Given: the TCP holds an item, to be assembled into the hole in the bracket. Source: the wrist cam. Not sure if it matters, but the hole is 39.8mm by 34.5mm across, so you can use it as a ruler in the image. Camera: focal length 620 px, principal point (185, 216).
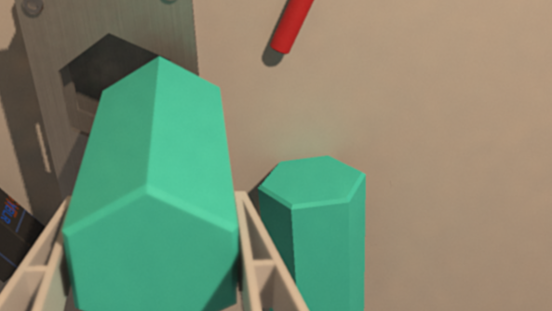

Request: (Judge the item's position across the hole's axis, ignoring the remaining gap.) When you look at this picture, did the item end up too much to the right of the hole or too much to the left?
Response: right

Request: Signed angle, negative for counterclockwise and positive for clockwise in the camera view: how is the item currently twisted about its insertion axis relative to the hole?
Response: 4°

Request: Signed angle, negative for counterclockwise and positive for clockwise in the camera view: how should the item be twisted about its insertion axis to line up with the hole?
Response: -4°
